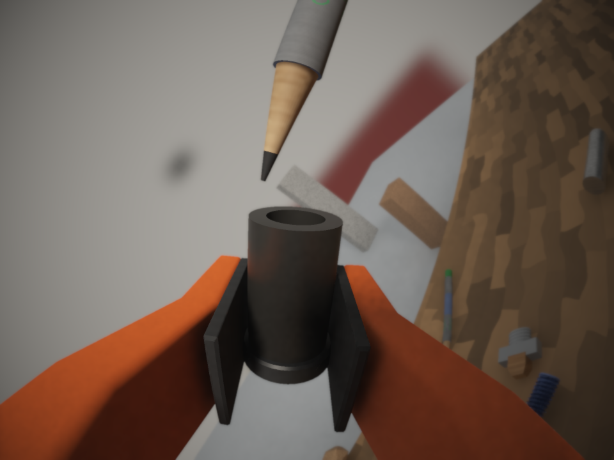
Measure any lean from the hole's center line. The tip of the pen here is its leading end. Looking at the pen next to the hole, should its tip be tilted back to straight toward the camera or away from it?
Its tip should be tilted back away from the camera.
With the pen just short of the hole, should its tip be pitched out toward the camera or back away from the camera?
Back away from the camera
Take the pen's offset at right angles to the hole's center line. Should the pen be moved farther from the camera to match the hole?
No
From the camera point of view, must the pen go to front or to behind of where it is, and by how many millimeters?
To front, 6 mm
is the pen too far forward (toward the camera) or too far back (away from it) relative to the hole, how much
too far back, 6 mm
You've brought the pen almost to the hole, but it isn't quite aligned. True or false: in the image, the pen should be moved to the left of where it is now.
False
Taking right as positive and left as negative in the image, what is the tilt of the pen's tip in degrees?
-12°
